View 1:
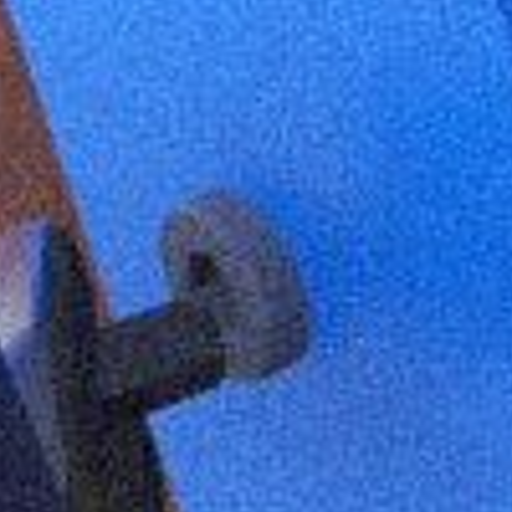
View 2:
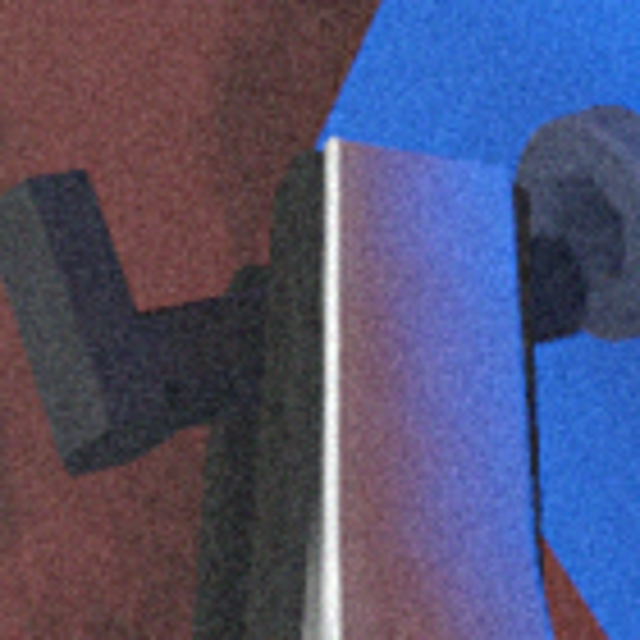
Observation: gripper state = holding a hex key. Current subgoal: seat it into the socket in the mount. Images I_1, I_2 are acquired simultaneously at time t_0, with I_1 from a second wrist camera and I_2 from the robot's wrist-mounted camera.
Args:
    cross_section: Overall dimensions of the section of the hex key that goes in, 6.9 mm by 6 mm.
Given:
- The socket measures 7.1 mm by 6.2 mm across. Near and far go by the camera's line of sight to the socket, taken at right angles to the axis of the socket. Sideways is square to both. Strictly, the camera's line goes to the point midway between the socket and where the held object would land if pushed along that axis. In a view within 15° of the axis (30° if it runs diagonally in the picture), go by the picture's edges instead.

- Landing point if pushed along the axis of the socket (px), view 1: (231, 327)
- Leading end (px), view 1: (207, 338)
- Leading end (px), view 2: (558, 283)
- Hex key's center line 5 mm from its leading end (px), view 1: (146, 361)
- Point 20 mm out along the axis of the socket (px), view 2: (315, 323)
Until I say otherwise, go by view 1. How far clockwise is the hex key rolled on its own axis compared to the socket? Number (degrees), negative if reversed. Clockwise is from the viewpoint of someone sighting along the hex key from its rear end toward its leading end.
8.2
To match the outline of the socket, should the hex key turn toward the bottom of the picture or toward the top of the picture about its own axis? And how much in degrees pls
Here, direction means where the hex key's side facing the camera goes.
Up, 8.2°
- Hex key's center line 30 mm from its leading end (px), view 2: (117, 379)
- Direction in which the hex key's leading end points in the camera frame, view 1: [0.90, -0.23, 0.37]
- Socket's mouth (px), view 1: (210, 296)
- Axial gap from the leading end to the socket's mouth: 2 mm
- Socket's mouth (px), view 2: (583, 230)
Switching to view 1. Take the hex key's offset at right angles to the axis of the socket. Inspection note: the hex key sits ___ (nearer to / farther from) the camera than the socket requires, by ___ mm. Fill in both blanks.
Nearer to, 1 mm
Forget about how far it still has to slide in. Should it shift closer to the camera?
No
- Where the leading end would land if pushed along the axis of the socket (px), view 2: (584, 273)
